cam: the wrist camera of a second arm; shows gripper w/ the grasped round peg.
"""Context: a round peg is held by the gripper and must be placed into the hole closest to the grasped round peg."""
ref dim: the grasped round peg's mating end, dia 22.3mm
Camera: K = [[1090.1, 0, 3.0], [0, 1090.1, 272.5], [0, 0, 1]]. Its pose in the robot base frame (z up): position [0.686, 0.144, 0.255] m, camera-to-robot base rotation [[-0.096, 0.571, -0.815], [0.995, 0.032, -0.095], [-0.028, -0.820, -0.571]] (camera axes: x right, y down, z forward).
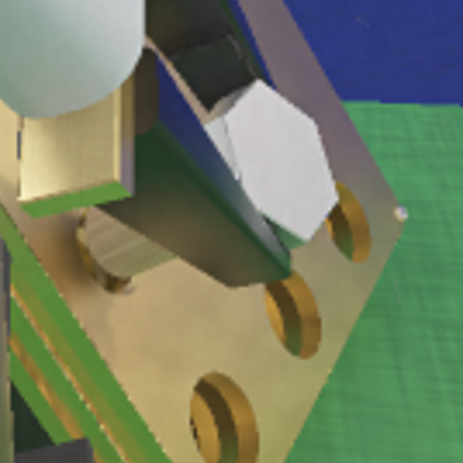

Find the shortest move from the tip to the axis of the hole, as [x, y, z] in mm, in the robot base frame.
[-1.7, 3.0, -2.6]
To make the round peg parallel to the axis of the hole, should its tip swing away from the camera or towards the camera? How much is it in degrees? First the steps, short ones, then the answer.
If it were straight, the round peg would be seen about 53° from end-on
It's seen about 48° from end-on
Its rear end leans 53 - 48 = 5° towards the camera, so its tip points away from the camera
Answer: 5° towards
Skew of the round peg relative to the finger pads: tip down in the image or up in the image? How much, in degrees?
1° up
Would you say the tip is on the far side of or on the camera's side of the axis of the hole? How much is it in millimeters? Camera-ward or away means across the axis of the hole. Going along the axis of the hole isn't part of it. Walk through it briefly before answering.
Tip at [116, 238], hole at [111, 249]
Gap along the axis ≈ 5.9 mm
Pushed straight in, it lands at [100, 244]
Its miss has a component of 8.2 px towards the camera
Scale that way ≈ 2.27 px/mm
Offset = 8.2 / 2.27 = 3.6 mm
Answer: 3.6 mm to the camera's side
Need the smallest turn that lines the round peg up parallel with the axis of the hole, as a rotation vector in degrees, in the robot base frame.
[-4, -1, 3]
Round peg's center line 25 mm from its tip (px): [184, 206]
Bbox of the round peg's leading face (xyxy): [85, 199, 147, 277]
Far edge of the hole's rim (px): [134, 240]
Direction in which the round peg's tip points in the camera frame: [-0.60, 0.30, 0.75]
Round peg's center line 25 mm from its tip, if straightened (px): [190, 207]
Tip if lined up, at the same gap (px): [127, 243]
